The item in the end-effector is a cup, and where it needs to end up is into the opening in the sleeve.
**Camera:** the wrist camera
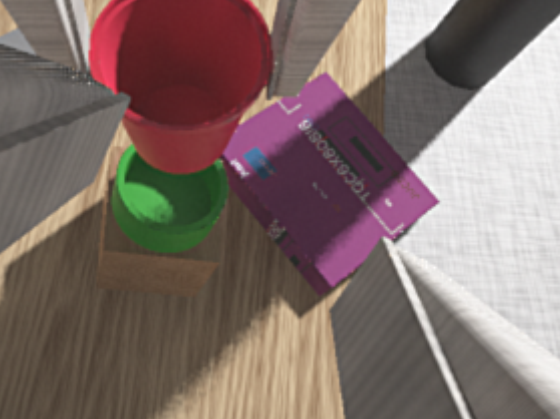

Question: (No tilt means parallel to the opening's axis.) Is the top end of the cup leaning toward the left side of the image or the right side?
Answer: Left side
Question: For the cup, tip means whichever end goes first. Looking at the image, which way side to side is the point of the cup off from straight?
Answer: Right
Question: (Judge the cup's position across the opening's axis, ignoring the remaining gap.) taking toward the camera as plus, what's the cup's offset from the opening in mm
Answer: +1 mm
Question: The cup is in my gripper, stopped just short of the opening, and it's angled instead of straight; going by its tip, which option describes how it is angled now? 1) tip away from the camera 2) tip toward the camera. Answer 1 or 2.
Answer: 1
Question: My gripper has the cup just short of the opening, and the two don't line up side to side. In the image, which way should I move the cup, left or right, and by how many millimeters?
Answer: Right, 4 mm
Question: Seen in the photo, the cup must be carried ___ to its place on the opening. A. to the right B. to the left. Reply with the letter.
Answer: A
